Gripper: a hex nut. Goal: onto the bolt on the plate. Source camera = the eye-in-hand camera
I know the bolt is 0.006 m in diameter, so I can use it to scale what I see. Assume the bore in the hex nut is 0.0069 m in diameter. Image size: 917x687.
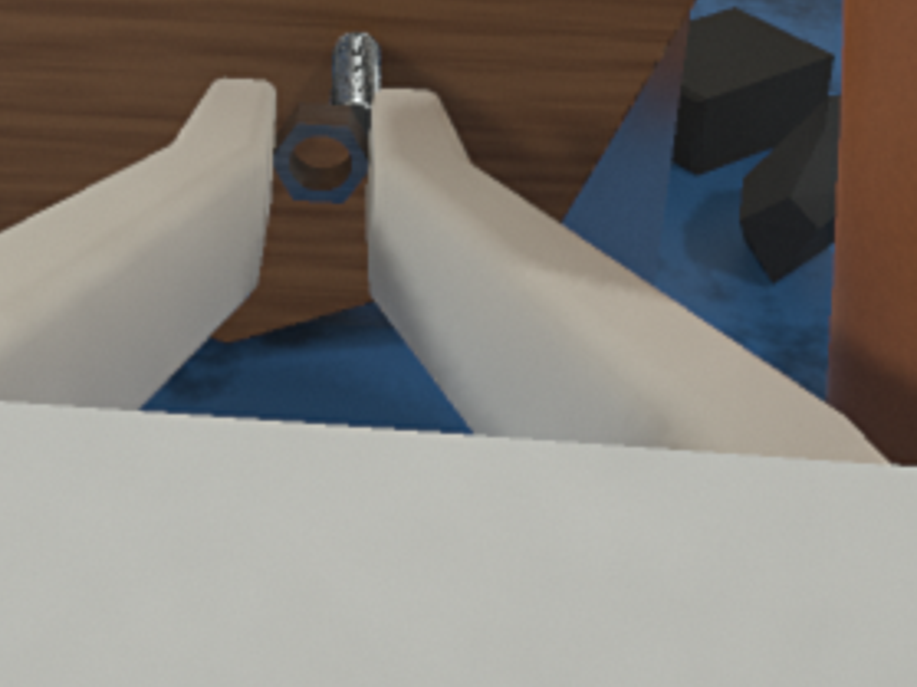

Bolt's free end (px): (355, 125)
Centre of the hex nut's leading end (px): (322, 140)
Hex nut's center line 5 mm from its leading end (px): (320, 163)
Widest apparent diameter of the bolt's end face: 51 px
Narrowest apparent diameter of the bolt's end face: 45 px
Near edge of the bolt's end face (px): (356, 102)
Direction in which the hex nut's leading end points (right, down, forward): [0.08, -0.39, 0.92]
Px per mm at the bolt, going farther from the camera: 7.8
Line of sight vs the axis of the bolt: 29 deg
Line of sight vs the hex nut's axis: 30 deg
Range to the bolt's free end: 19.7 cm
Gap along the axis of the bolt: 2.3 mm
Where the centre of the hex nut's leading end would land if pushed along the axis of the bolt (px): (322, 130)
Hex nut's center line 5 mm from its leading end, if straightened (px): (320, 163)

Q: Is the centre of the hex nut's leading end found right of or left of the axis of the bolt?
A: Left

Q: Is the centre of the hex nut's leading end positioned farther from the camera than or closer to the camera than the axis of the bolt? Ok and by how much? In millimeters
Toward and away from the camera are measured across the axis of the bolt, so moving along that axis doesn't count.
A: Farther, 0.9 mm

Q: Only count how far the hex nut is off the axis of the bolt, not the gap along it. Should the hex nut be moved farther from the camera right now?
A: No
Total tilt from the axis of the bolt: 1 deg
